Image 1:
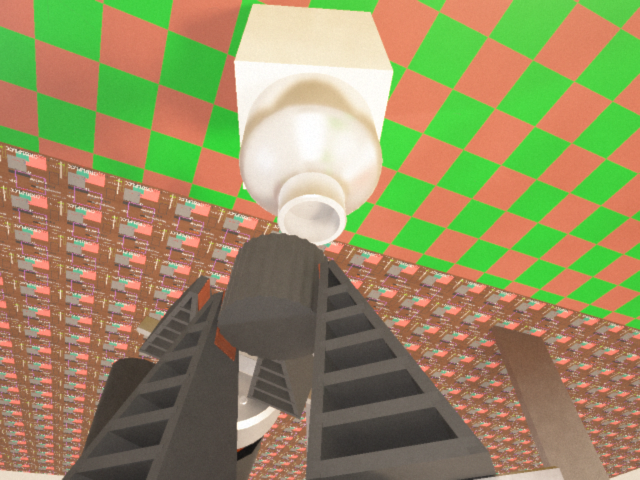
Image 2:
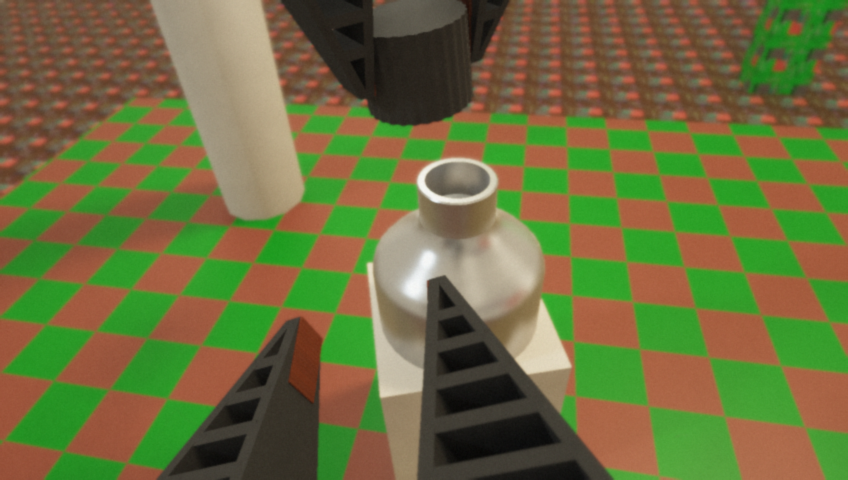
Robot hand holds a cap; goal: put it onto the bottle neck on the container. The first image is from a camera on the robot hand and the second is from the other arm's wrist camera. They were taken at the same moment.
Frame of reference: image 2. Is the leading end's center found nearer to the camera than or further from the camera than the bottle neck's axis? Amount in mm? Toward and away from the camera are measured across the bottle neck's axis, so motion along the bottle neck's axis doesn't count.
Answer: 3 mm further

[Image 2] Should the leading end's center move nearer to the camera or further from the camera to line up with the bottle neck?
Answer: Nearer

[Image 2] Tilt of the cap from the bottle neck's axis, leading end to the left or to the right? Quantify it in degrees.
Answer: 5° right
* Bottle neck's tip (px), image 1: (312, 222)
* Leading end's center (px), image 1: (282, 268)
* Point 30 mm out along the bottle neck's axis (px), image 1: (313, 278)
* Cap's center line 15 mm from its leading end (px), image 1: (277, 301)
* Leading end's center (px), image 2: (420, 100)
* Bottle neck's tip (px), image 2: (457, 179)
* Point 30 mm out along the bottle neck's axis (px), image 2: (456, 100)
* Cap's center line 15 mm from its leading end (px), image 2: (413, 54)
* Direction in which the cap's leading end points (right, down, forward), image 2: [0.13, 0.75, 0.64]
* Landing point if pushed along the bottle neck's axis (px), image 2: (424, 176)
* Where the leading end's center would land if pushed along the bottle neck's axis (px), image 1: (285, 213)
